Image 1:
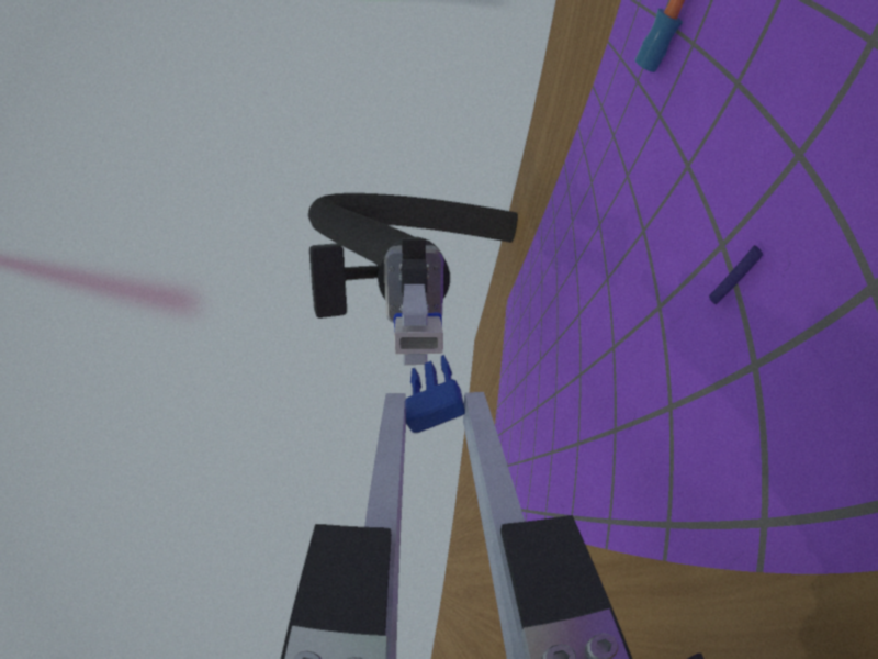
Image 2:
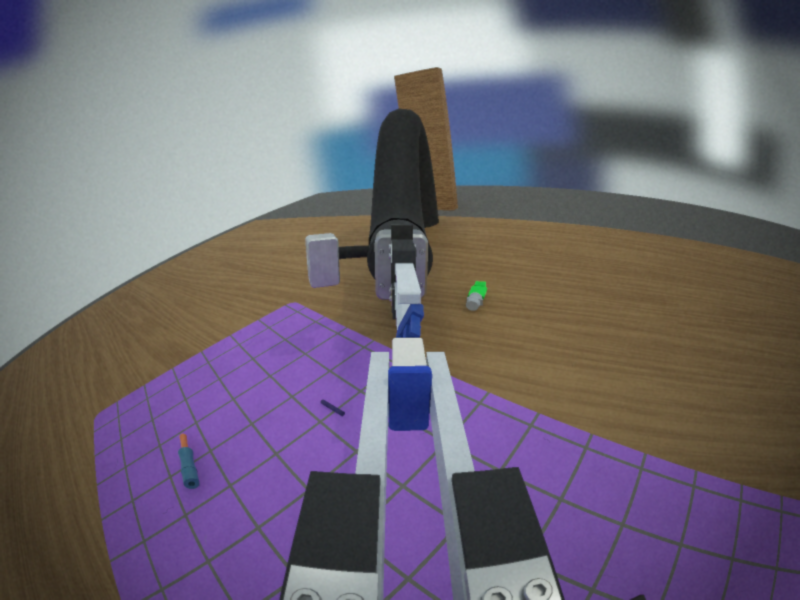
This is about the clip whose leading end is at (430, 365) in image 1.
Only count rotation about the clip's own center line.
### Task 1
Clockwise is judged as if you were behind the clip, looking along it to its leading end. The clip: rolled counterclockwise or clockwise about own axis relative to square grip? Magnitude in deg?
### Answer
25.4 degrees counterclockwise
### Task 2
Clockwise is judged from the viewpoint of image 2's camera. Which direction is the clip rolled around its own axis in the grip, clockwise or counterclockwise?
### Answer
Clockwise
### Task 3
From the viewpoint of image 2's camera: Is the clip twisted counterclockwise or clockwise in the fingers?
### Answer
Clockwise
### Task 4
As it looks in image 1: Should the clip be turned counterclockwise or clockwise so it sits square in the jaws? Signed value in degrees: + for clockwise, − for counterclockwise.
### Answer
25.4
